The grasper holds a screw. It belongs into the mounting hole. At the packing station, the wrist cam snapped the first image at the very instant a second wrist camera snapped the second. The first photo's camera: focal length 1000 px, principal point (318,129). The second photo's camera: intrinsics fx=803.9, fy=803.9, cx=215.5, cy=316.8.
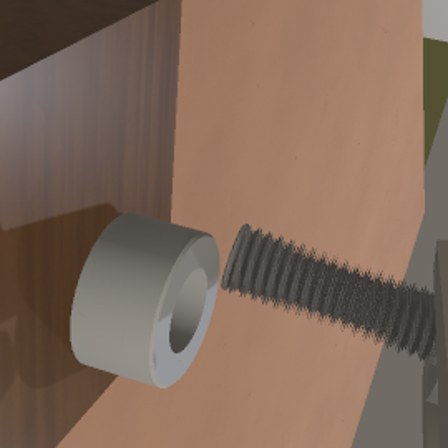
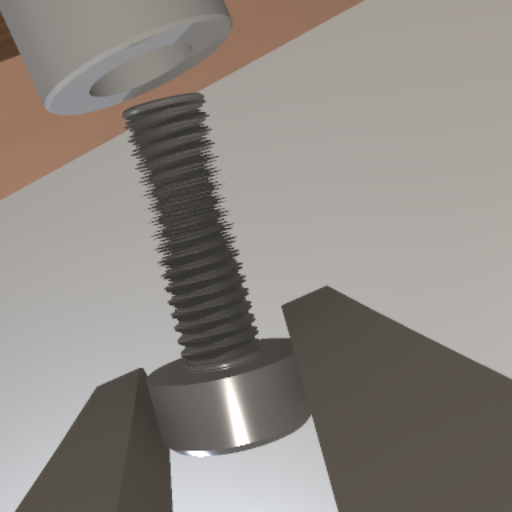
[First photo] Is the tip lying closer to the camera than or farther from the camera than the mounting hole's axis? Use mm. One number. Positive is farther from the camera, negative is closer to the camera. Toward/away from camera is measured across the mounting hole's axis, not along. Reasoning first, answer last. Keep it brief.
The first photo: tip at (233,255), mounting hole at (188,310)
The second photo: tip at (162,103), mounting hole at (141,70)
Let g be the gap along the axis, d the offset away from the first photo's camera, and s the offset downward in the first photo
s ≈ -8.5 mm
In the first photo it looks 3.6 mm out along the axis: 0.95 g + 0.33 d + 0.01 s = 3.6
In the second photo it looks 0.7 mm across the axis (right is positive): -0.76 d - 0.65 s = 0.7
Solving: g = 1.7 mm, d = 6.3 mm
=> 6.3
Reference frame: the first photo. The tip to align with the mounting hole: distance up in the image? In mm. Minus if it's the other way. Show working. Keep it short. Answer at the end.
Tip at (233,255), mounting hole at (188,310)
Gap along the axis ≈ 1.7 mm
Pushed straight in, it lands at (221,252)
Its miss has a component of 64.1 px up in the image
Scale that way ≈ 7.58 px/mm
Offset = 64.1 / 7.58 = 8.5 mm
=> -8.5
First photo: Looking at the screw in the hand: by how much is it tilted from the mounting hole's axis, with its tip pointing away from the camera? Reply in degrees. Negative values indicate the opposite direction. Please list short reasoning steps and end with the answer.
If it were straight, the screw would be seen about 72° from end-on
It's seen about 83° from end-on
Its tail end leans 83 - 72 = 11° farther from the camera, so its tip points closer to the camera
=> -11
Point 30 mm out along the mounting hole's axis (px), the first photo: (411,374)
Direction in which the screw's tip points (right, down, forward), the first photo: [-0.94, -0.32, 0.07]
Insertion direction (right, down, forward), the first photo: [-0.94, -0.22, 0.25]
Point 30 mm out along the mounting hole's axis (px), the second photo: (262,340)
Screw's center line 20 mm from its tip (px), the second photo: (202,273)
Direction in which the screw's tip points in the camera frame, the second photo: [-0.23, -0.96, -0.15]
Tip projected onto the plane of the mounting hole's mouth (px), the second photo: (156,89)
